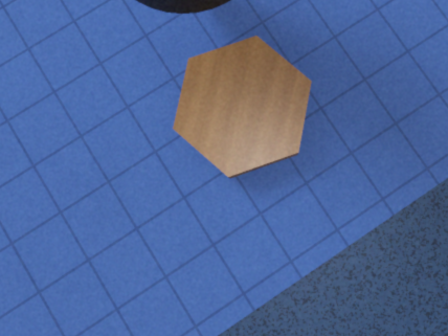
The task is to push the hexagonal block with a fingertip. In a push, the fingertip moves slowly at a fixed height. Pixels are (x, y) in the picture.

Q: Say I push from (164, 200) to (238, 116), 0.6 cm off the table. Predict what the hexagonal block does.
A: It slides along with almost no turn.
